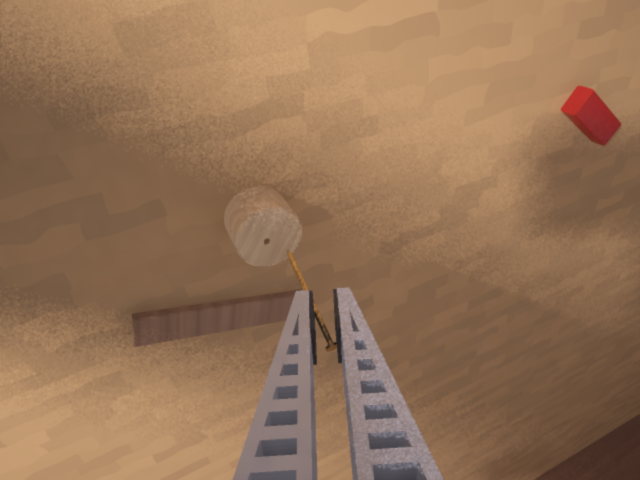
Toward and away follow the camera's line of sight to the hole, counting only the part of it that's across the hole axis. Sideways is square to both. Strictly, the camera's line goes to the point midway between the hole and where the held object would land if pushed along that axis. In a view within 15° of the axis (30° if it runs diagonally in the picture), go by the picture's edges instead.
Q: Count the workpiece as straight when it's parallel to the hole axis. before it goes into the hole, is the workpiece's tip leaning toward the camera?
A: yes
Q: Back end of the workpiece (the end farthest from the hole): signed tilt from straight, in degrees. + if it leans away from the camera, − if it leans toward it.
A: 18°
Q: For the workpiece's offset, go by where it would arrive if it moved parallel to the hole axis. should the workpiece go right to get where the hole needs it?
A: no
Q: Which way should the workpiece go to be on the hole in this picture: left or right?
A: left
